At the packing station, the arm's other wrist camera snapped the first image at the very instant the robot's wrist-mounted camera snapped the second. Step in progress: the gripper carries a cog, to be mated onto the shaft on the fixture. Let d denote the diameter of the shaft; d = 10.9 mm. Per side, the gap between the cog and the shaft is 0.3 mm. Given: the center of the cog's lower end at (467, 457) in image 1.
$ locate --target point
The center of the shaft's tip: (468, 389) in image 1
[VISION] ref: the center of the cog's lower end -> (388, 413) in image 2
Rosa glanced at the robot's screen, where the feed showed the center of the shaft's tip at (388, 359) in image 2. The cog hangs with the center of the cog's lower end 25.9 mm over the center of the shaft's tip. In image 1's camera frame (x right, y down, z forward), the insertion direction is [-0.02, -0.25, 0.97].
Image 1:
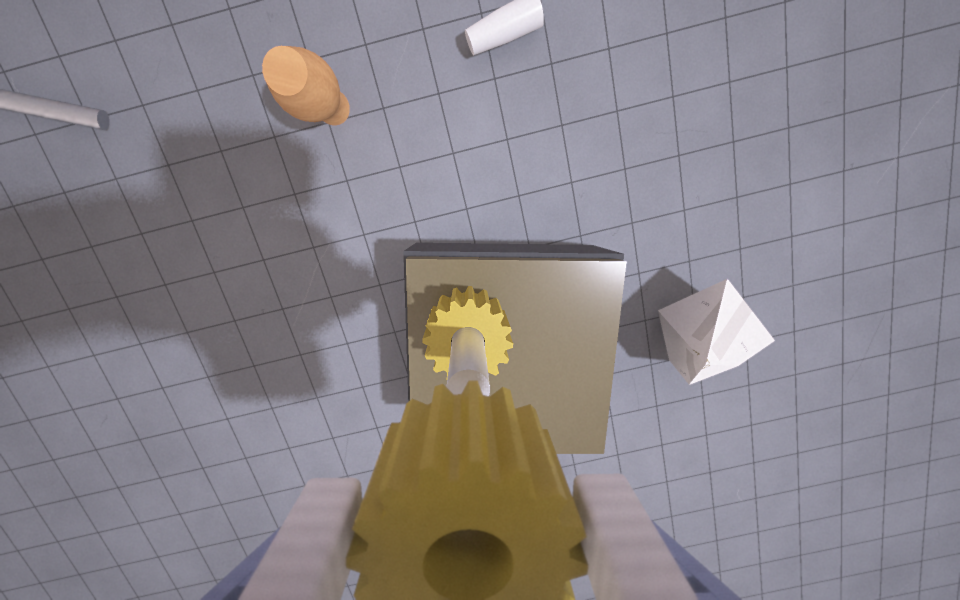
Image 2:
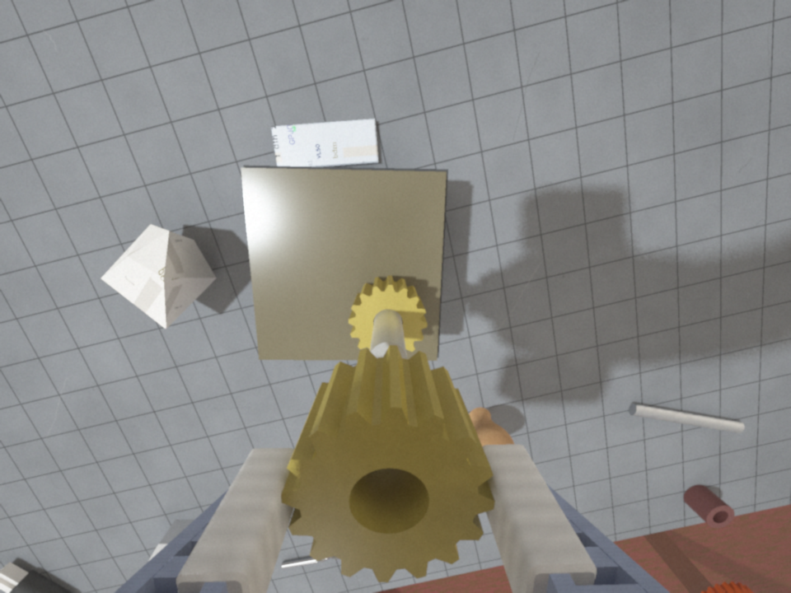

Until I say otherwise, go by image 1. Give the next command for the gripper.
It's lined up and straight, so slide it straight on.
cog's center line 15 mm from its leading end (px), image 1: (468, 527)
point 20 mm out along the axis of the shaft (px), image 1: (468, 438)
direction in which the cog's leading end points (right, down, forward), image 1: [-0.02, -0.24, 0.97]
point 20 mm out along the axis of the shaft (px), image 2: (388, 398)
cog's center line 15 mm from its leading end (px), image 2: (389, 469)
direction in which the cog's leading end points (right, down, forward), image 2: [-0.02, -0.24, 0.97]
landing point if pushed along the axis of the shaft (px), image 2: (388, 360)
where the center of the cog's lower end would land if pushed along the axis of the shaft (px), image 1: (467, 389)
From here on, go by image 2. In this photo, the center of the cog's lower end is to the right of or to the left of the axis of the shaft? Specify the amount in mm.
0.1 mm right
